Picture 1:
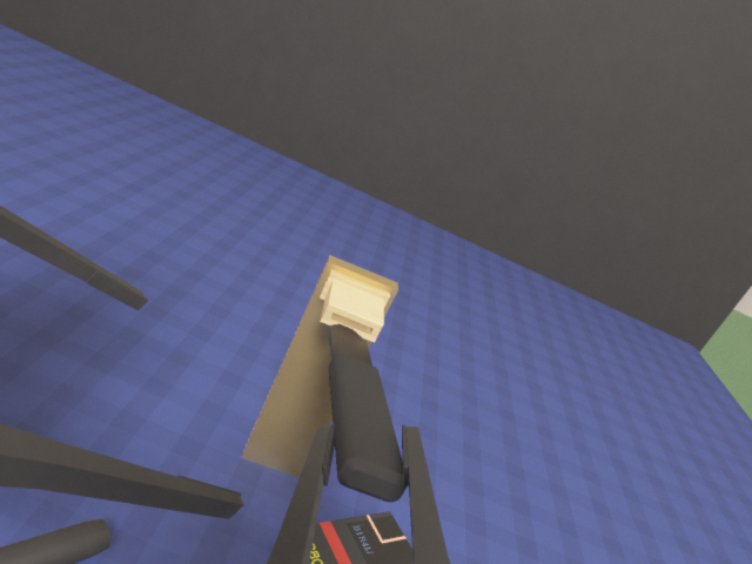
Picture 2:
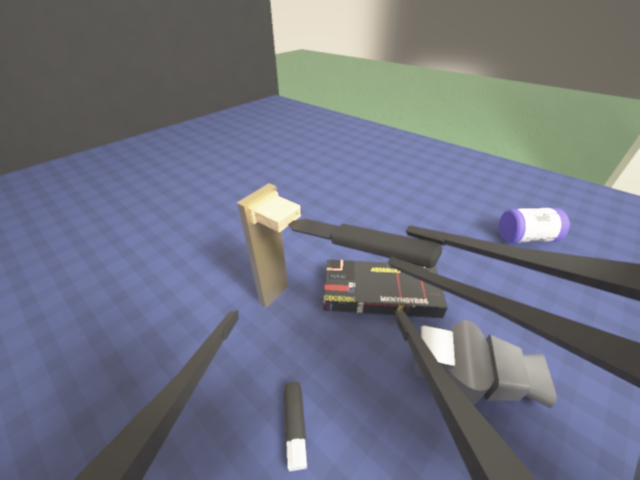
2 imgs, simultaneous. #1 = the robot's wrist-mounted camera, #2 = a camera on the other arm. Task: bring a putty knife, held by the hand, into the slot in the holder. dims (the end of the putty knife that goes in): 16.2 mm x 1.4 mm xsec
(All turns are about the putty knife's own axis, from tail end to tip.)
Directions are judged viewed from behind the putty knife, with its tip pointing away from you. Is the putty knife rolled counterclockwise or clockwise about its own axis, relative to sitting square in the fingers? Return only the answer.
Clockwise
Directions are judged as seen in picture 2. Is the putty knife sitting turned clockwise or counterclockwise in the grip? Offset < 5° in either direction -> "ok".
Clockwise
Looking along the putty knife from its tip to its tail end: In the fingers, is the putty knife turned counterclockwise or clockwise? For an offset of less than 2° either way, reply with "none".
Counterclockwise
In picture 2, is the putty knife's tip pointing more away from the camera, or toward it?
Away
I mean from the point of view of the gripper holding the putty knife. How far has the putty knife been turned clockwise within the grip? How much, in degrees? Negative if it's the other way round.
+28
